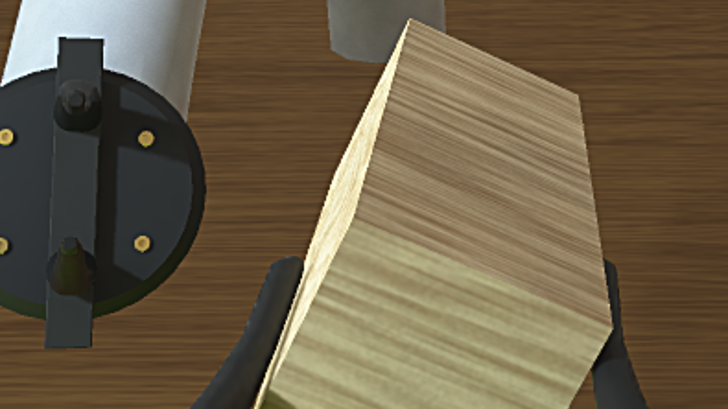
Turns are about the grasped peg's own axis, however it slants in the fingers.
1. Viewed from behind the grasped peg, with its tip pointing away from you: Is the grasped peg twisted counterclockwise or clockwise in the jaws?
clockwise
